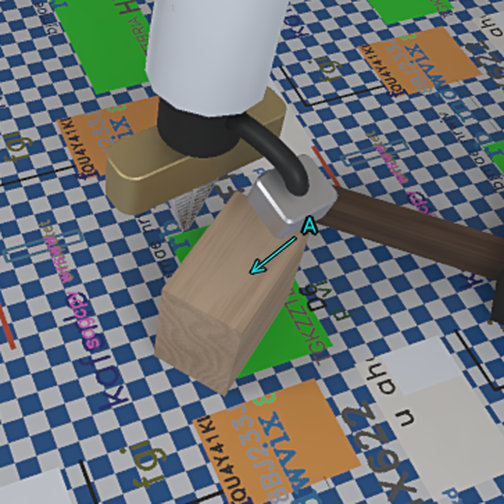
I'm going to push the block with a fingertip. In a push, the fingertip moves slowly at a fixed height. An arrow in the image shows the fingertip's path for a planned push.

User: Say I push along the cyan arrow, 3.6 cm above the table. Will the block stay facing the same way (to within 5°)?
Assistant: Yes
